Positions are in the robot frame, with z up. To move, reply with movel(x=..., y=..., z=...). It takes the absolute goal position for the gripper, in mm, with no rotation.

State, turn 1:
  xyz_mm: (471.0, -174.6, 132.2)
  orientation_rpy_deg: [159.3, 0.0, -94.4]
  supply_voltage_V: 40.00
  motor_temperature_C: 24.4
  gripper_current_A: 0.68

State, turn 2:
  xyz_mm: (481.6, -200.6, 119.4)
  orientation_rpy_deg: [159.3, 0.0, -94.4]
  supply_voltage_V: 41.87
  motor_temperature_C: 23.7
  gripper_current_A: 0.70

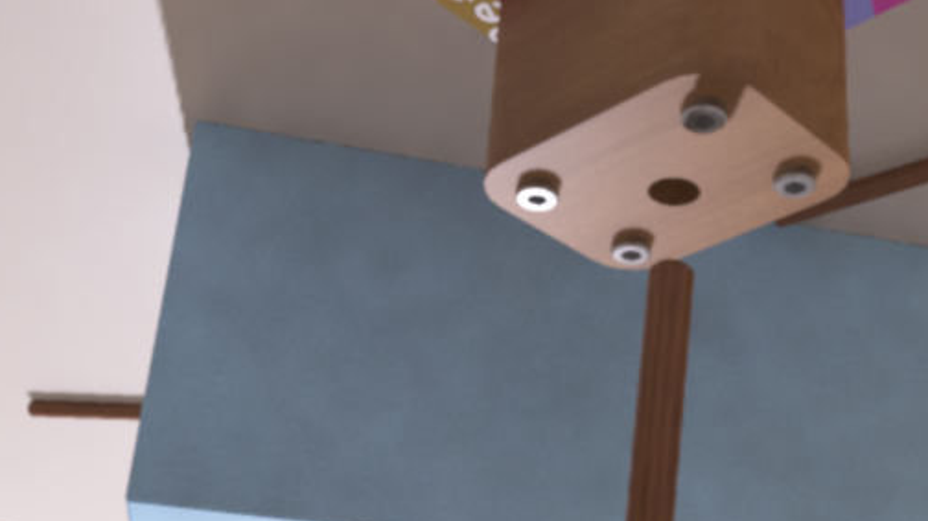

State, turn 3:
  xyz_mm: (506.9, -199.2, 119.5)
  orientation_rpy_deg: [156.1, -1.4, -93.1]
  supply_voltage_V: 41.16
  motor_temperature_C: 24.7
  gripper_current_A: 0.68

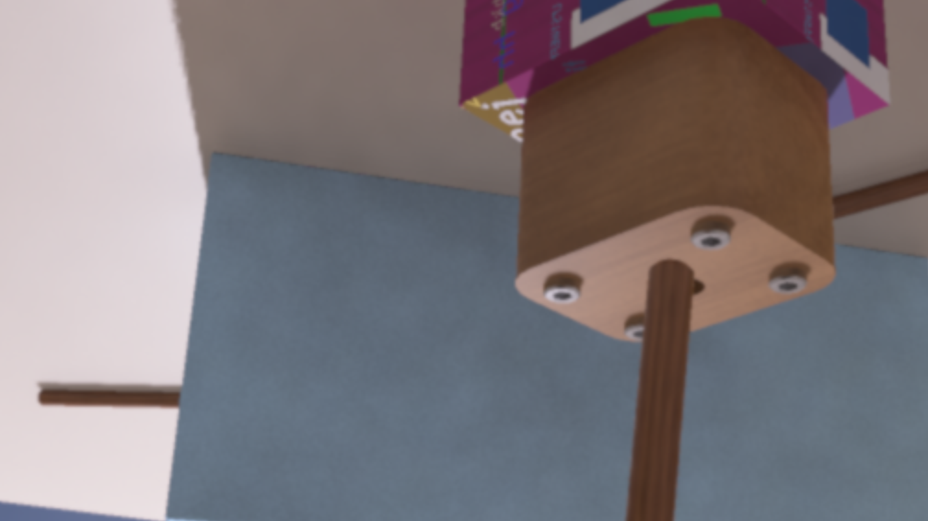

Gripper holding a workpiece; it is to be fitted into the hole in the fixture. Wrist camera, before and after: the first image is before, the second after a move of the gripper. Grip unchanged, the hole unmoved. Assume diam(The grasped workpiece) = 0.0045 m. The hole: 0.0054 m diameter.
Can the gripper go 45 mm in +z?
movel(x=506.9, y=-199.2, z=164.5)
